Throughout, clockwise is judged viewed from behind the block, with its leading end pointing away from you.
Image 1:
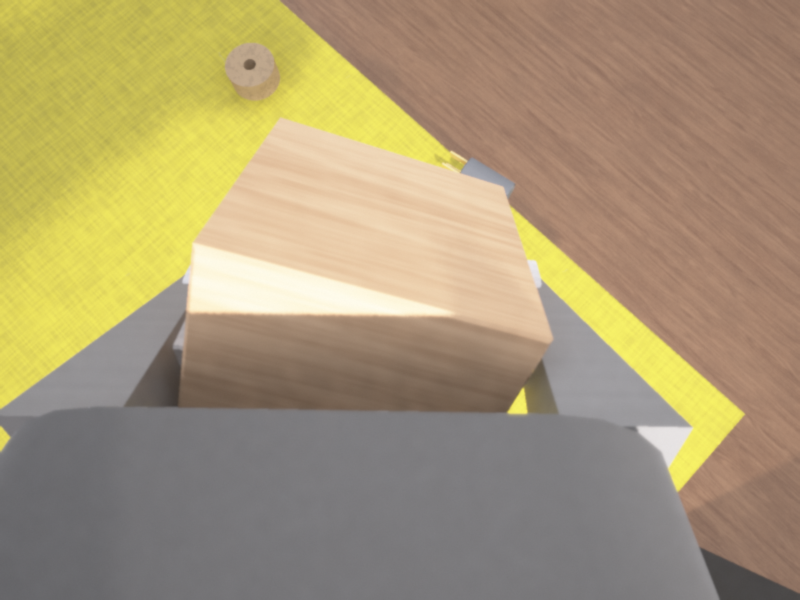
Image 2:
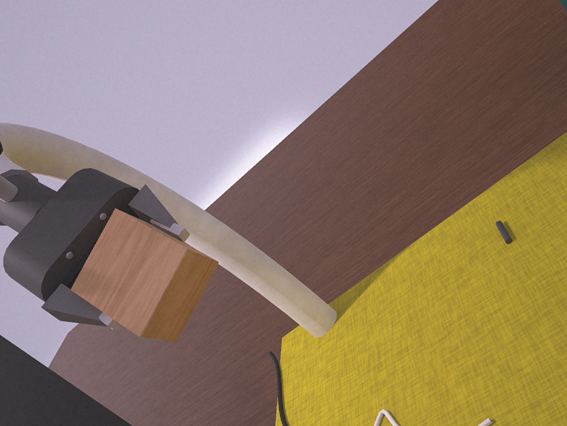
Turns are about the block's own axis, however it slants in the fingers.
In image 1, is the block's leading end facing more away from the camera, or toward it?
away

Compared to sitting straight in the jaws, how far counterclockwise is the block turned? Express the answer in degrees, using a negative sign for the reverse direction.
-17.3
